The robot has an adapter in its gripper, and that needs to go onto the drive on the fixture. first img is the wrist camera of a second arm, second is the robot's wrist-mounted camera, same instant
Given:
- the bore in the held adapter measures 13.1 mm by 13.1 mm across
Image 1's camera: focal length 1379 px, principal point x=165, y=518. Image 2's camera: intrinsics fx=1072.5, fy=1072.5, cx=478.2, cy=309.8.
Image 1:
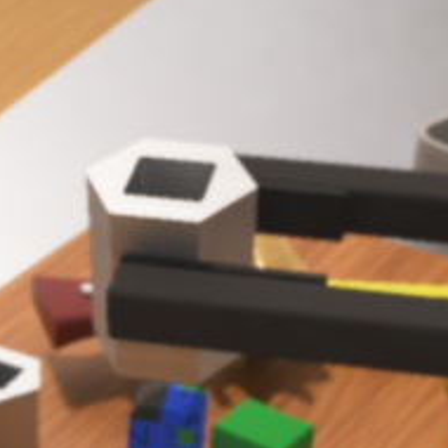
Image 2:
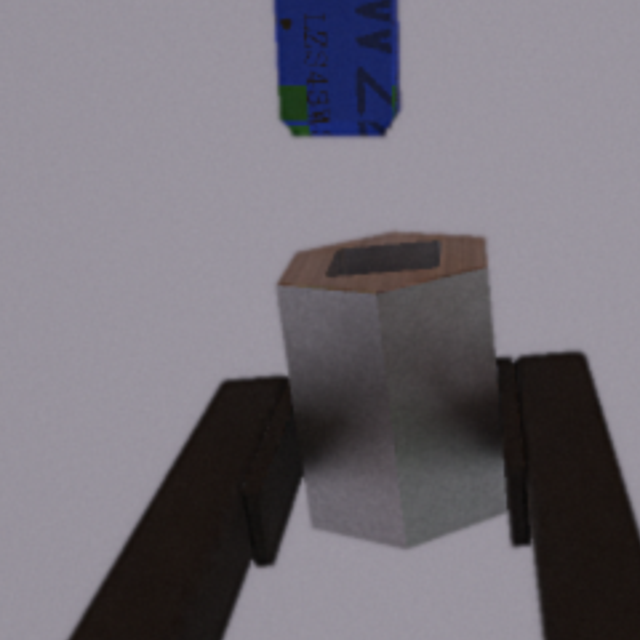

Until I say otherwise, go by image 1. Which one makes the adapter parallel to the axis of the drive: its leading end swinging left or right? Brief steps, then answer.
Leading end at x=171, y=340
30 mm back along its center line: x=170, y=184
If it were straight, that would be at x=181, y=178
The difference has a component of 10.5 px left
At about 6.28 px/mm, that's 10.5 / 6.28 = 1.7 mm
Its rear end leans asin(1.7 / 30) = 3° that way, so its leading end points right
Answer: left
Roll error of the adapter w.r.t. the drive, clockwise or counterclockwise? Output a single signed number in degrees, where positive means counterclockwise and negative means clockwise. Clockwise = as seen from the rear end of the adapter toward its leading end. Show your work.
Across its leading end, its midline runs from x=98, y=331 to x=245, y=348
Matched to the drive, that would run from x=98, y=331 to x=245, y=348
So it's rolled about 0°
Answer: 0
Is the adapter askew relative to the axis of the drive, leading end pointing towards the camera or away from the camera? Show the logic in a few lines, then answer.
If it were straight, the adapter would be seen about 59° from end-on
It's seen about 55° from end-on
Its rear end leans 59 - 55 = 4° towards the camera, so its leading end points away from the camera
Answer: away
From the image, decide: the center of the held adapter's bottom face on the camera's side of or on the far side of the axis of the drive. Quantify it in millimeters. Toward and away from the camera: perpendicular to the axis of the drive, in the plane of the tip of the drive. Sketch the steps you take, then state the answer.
Image 1: leading end at x=171, y=340, drive at x=169, y=396
Image 2: leading end at x=385, y=257, drive at x=343, y=133
Let g be the gap along the axis, d the offset away from image 1's camera, and s the offset to the right in image 1
s ≈ -0.2 mm
In image 1 it looks 9.7 mm out along the axis: 0.84 g + 0.55 d = 9.7
In image 2 it looks 4.5 mm across the axis (right is positive): -0.96 d - 0.29 s = 4.5
Solving: g = 14.6 mm, d = -4.6 mm
Answer: 4.6 mm to the camera's side
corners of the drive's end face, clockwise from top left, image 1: x=147, y=376, x=203, y=385, x=192, y=416, x=135, y=407
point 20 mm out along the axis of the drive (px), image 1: x=175, y=299
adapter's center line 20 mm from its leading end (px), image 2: x=403, y=413
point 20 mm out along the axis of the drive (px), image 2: x=348, y=301
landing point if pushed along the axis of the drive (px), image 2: x=382, y=133
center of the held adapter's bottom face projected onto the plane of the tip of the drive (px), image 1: x=167, y=410
